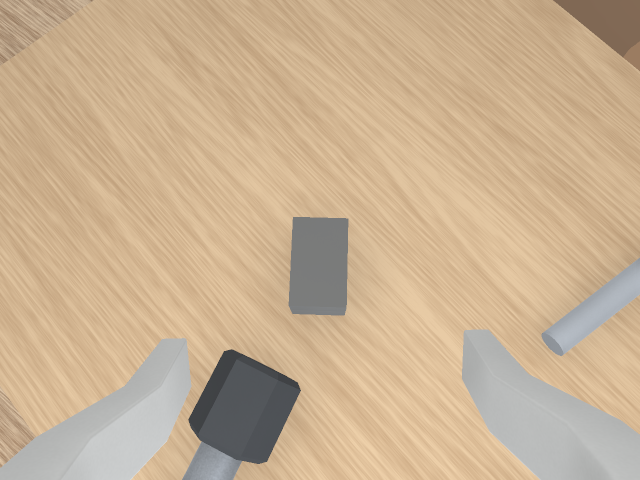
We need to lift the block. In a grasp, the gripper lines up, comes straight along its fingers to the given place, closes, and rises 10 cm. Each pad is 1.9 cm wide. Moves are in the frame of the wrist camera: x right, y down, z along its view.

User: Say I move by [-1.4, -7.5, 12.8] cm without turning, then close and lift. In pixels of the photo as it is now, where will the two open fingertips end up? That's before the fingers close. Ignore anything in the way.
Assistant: [219, 183] and [379, 178]

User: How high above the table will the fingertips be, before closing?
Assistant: 3.0 cm

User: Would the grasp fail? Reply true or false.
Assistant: true

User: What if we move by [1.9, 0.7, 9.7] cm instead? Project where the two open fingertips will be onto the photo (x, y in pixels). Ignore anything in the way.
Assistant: [271, 333] and [449, 328]

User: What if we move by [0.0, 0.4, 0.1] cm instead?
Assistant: [189, 374] and [461, 366]
